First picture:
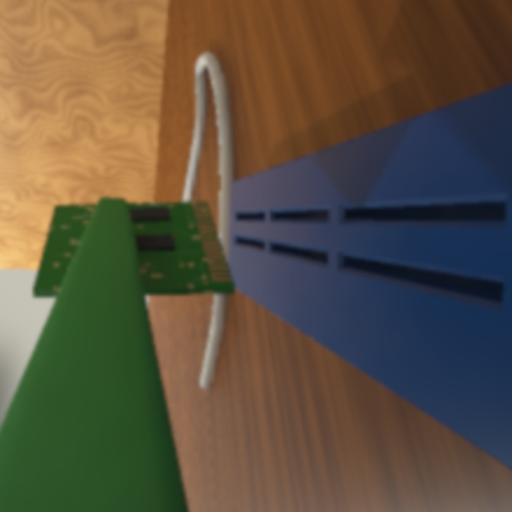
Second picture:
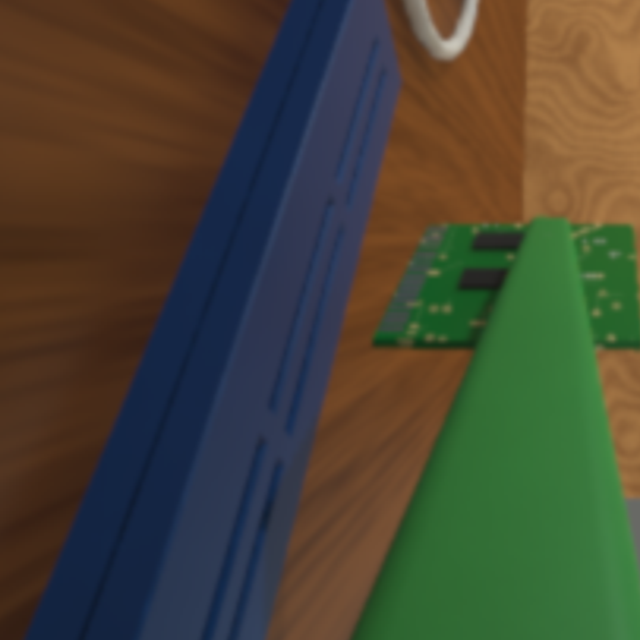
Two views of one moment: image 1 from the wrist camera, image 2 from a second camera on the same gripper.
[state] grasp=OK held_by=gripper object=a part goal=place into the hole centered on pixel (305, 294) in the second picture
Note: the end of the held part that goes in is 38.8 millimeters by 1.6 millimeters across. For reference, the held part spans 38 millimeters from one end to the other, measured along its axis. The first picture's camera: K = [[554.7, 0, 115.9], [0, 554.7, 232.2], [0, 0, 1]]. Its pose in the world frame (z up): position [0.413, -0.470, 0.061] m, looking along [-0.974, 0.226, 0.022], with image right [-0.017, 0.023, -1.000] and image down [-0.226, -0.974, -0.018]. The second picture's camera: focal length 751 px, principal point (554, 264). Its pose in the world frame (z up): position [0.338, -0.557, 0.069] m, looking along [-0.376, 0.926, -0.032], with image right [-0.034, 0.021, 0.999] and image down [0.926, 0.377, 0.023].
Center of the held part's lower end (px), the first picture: (219, 241)
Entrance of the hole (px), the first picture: (293, 251)
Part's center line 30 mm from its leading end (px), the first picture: (81, 243)
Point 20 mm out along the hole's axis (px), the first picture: (197, 249)
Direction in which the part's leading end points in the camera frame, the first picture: [1.00, -0.02, -0.02]
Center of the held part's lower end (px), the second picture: (403, 278)
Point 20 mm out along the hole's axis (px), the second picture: (431, 297)
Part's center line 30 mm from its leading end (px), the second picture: (588, 278)
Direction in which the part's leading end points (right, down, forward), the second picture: [-1.00, 0.00, 0.06]
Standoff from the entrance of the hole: 14.6 mm
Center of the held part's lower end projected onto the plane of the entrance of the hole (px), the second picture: (315, 276)
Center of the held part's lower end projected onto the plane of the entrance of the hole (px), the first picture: (287, 242)

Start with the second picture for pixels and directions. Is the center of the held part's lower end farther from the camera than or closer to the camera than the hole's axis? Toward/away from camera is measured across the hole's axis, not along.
Farther

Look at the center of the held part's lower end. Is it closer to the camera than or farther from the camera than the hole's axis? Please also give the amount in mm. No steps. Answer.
Farther, 4.1 mm

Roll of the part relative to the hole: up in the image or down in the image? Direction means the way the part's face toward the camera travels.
Up

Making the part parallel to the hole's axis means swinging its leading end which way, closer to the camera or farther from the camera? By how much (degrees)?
Closer, 2°

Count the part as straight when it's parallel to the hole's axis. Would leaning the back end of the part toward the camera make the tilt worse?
Yes
